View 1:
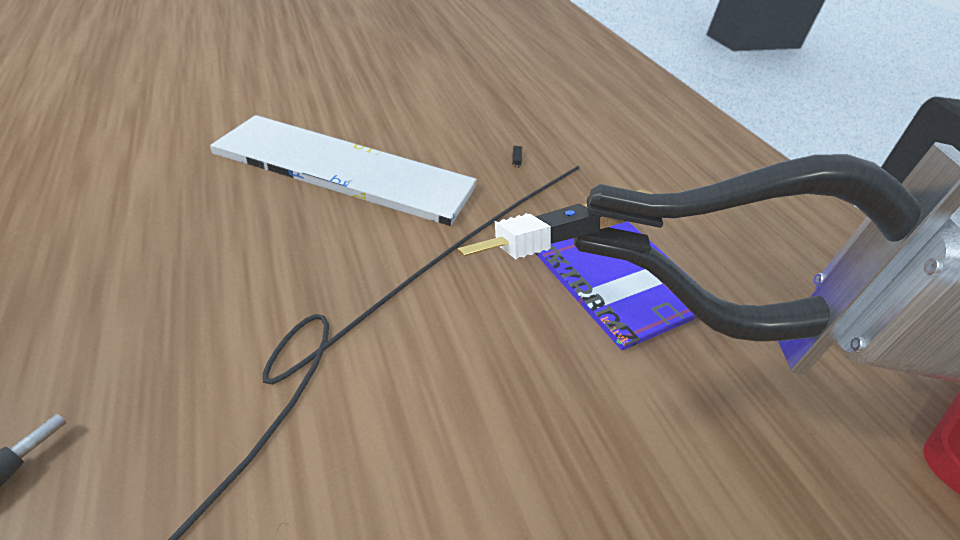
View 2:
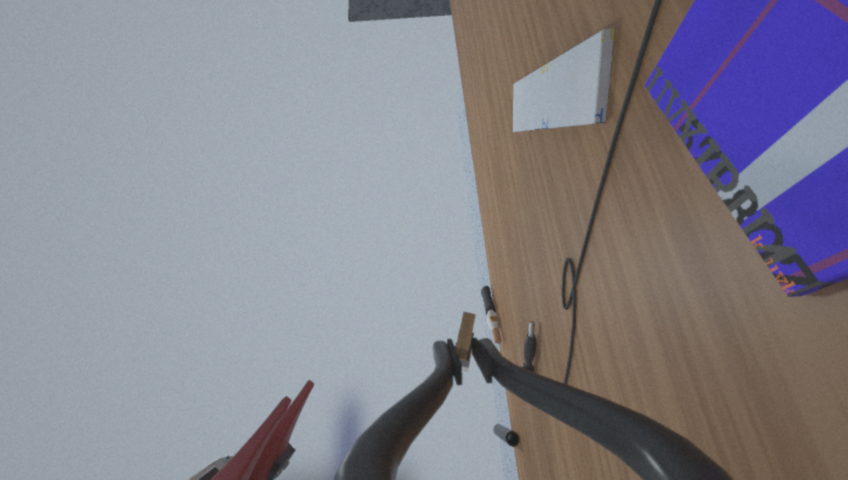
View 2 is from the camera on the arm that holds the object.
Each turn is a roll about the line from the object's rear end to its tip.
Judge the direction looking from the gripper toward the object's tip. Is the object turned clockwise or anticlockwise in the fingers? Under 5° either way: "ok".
clockwise
